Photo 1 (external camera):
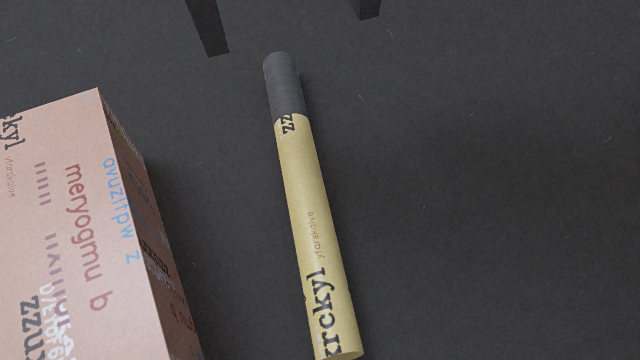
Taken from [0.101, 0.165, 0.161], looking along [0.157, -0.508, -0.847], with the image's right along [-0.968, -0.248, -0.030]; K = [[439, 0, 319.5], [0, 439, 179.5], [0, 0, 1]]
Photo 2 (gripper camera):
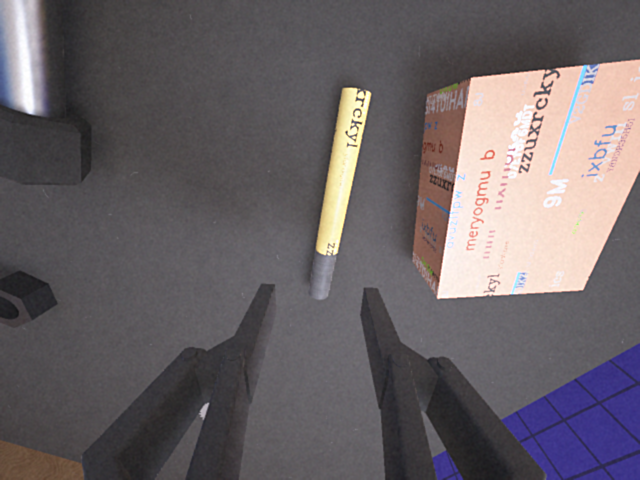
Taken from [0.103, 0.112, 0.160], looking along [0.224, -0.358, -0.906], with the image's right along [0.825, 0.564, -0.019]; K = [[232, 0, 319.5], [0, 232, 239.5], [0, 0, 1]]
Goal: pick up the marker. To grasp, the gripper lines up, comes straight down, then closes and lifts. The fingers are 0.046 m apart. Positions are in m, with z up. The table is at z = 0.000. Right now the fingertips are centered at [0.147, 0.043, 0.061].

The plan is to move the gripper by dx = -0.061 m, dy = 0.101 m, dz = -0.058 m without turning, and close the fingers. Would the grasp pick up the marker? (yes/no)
no

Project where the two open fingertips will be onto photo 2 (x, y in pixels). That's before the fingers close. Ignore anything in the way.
[290, 57] and [374, 60]

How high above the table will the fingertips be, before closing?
0.003 m

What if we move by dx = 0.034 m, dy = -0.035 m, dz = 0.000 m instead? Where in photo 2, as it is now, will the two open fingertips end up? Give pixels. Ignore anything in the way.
[294, 361] and [368, 363]

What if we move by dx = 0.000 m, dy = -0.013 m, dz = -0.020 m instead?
[271, 291] and [344, 294]

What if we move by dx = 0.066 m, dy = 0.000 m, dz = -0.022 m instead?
[365, 321] and [432, 324]

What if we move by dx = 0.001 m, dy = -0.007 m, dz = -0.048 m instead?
[285, 263] and [347, 265]

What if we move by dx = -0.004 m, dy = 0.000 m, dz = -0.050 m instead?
[283, 251] and [347, 253]

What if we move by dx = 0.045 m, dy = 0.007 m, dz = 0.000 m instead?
[350, 326] and [431, 329]

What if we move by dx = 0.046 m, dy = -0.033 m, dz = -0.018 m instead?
[314, 343] and [380, 346]

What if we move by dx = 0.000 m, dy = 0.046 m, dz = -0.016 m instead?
[324, 221] and [412, 224]
